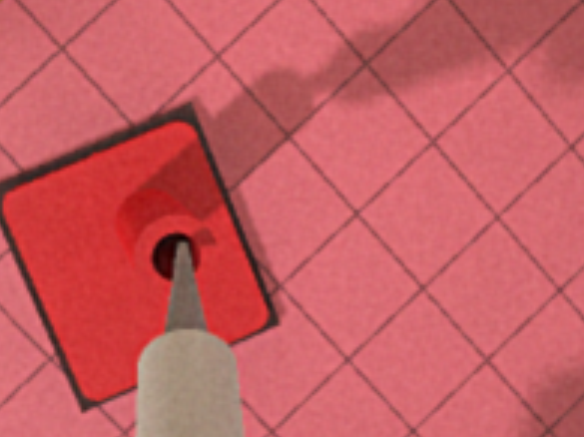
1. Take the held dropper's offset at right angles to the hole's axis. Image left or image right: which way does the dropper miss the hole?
Image right
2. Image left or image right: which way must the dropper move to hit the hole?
Image left
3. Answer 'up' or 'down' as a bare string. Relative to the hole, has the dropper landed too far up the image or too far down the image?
up
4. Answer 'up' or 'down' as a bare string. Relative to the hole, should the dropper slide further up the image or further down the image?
down
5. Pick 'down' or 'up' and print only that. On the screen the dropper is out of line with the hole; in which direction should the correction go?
down
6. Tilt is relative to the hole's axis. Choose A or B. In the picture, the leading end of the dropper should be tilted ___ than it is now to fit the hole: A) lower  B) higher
A
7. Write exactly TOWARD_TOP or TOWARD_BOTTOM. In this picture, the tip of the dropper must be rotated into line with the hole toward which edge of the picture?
TOWARD_BOTTOM
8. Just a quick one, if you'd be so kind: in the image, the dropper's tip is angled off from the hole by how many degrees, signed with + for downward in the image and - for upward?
-22°
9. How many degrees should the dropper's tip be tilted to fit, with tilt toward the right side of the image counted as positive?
-7°
